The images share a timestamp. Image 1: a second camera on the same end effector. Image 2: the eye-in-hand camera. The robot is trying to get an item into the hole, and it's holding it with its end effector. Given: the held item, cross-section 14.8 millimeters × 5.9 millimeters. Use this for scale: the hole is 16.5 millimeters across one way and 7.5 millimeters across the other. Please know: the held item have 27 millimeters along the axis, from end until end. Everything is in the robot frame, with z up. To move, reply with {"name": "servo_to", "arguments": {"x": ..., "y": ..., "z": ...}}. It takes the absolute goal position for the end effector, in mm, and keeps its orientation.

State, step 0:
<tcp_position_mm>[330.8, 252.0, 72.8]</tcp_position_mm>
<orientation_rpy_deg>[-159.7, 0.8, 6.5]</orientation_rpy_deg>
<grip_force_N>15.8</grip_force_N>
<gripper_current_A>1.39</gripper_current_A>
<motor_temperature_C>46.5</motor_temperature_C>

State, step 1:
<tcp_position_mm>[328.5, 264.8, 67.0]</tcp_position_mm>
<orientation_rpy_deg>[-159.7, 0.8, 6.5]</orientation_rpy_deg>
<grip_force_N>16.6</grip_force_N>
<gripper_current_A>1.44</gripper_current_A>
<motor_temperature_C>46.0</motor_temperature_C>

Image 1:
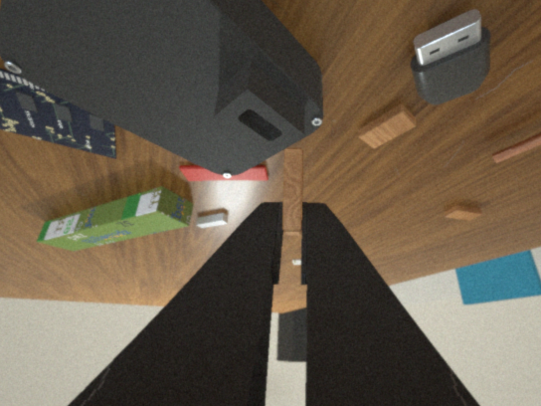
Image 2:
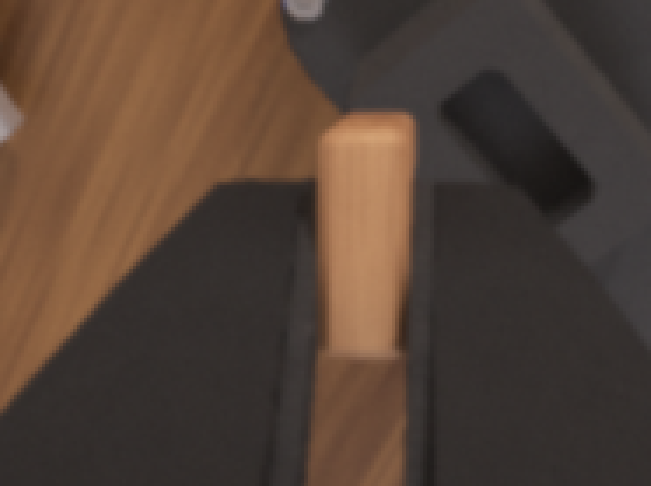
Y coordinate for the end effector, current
264.8
